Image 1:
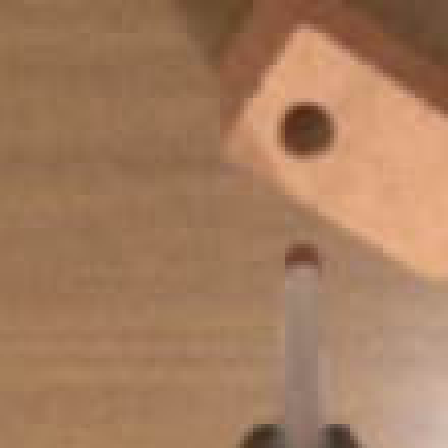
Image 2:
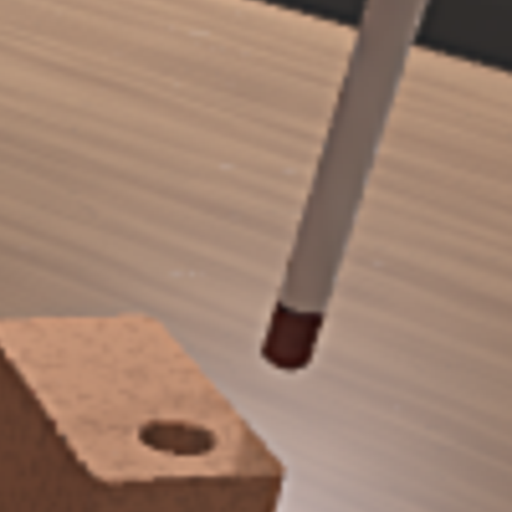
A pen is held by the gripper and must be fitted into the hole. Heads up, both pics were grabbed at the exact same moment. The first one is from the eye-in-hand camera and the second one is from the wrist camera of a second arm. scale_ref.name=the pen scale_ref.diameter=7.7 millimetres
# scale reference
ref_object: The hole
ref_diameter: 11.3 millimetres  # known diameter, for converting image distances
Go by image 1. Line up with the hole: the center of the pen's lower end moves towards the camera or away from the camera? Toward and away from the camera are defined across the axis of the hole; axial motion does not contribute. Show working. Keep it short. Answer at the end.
Image 1: leading end at (302, 258), hole at (306, 130)
Image 2: leading end at (284, 361), hole at (177, 436)
Let g be the gap along the axis, d the offset away from image 1's camera, and s the offset to the right in image 1
s ≈ -6.3 mm
In image 1 it looks 24.8 mm out along the axis: 0.38 g + 0.92 d + 0.03 s = 24.8
In image 2 it looks 14.3 mm out along the axis: 0.91 g + 0.4 d + 0.14 s = 14.3
Solving: g = 5.8 mm, d = 24.8 mm
Answer: Towards
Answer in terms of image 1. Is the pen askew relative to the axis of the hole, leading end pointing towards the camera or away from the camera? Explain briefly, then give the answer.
Leading end at (302, 258)
50 mm back along its center line: (301, 382)
If it were straight, that would be at (329, 391)
The difference has a component of 13.9 px towards the camera
At about 4.65 px/mm, that's 13.9 / 4.65 = 3.0 mm
Its rear end leans asin(3.0 / 50) = 3° that way, so its leading end points away from the camera
Answer: Away
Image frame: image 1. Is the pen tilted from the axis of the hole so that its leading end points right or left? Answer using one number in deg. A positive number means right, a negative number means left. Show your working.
Leading end at (302, 258)
50 mm back along its center line: (301, 382)
If it were straight, that would be at (329, 391)
The difference has a component of 25.0 px left
At about 5.65 px/mm, that's 25.0 / 5.65 = 4.4 mm
Its rear end leans asin(4.4 / 50) = 5° that way, so its leading end points right
Answer: 5
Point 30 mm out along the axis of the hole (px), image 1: (322, 194)
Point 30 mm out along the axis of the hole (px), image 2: (214, 250)
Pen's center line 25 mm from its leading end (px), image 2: (329, 216)
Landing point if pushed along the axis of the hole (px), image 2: (276, 394)
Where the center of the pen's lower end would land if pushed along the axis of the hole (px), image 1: (300, 245)
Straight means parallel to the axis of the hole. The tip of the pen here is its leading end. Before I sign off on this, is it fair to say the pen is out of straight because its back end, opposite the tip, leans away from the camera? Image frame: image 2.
No
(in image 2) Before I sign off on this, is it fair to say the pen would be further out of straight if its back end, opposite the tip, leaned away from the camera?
No
